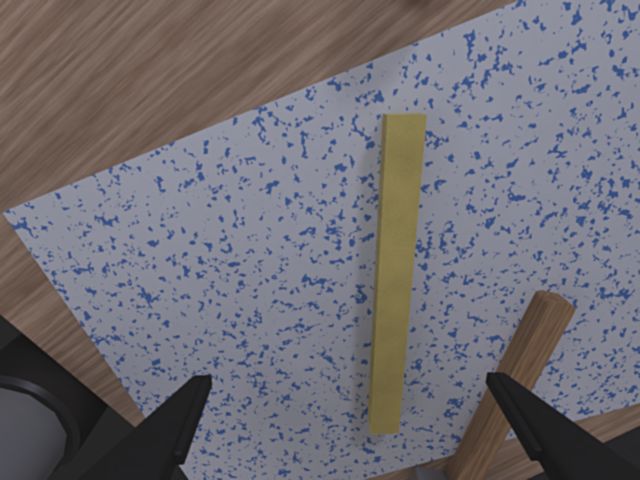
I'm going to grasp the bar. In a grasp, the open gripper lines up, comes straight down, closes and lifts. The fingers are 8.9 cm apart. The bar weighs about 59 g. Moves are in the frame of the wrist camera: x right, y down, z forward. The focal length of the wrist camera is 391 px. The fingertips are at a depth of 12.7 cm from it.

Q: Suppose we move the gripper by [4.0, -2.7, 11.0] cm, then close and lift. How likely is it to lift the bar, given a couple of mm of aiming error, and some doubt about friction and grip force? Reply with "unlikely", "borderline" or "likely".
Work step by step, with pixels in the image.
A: Open fingertips: [327, 269] and [474, 268]
Their height above the table: 0.7 cm
Way in: clear.
The fingers overlap it by 0.8 cm from their tips.
Width at the pads: 1.9 cm
Once gripped, the pads press on it head-on.
Weight: about 59 g
Center of mass: [391, 293], 1.7 cm horizontally from the middle of where it's gripped
The pads can hold that.
Answer: likely
